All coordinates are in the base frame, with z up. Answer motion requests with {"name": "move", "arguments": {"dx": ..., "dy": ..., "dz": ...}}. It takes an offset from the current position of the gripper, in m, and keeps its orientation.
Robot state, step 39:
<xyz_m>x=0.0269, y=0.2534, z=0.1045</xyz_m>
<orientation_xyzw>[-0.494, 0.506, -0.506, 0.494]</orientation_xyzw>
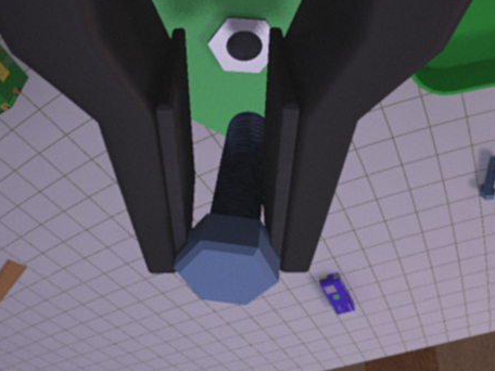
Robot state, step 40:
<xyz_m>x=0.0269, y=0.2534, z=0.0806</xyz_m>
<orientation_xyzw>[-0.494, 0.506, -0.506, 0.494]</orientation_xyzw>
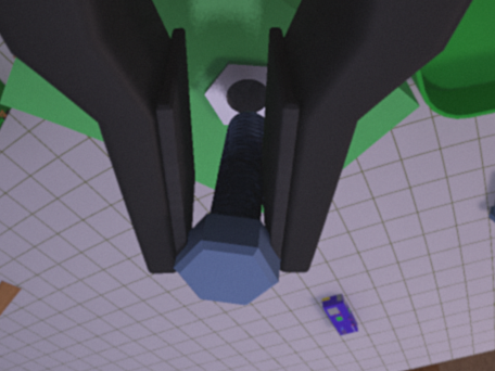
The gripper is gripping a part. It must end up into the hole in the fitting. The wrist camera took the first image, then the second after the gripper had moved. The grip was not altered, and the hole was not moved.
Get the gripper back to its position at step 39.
{"name": "move", "arguments": {"dx": 0.0000, "dy": 0.0000, "dz": 0.0239}}

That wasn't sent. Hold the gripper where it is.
{"name": "move", "arguments": {"dx": 0.0000, "dy": 0.0000, "dz": 0.0000}}
